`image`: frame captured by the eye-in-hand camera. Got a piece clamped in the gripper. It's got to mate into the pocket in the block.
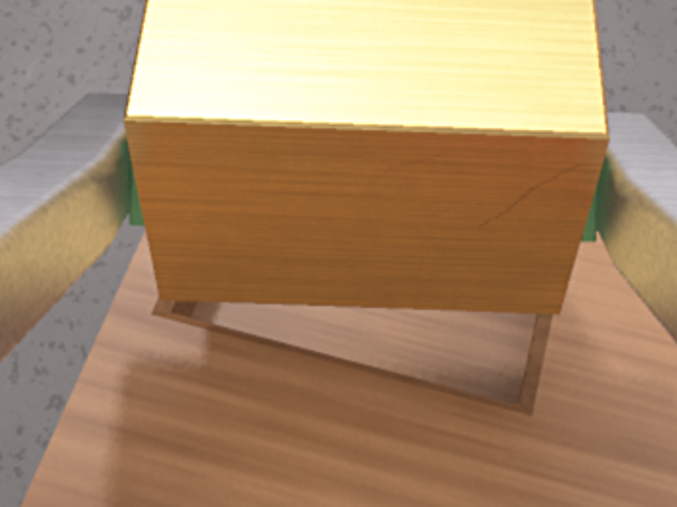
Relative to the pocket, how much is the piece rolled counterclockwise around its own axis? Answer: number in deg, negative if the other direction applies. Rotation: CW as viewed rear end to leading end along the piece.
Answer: +14
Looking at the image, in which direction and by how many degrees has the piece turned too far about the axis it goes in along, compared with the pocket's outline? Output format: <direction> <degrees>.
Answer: counterclockwise 14
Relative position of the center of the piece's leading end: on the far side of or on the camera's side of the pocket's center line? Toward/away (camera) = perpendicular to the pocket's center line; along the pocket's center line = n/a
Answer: Camera's side
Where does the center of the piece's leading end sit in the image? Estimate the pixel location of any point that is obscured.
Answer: [363, 214]
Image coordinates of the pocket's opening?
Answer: [368, 265]
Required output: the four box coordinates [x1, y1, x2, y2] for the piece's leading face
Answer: [164, 125, 555, 313]
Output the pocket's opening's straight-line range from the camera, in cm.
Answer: 19.6 cm
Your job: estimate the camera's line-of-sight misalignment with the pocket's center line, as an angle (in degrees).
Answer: 30 degrees
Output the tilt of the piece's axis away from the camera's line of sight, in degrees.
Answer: 32 degrees
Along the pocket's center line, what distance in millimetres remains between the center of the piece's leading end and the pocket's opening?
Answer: 20 mm
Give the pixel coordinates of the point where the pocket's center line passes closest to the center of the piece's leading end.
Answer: [372, 189]
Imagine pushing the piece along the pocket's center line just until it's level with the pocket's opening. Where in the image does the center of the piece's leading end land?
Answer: [360, 289]
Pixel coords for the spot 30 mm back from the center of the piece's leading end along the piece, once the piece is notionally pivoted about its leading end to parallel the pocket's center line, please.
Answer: [369, 76]
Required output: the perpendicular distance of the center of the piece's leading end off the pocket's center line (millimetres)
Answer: 4 mm
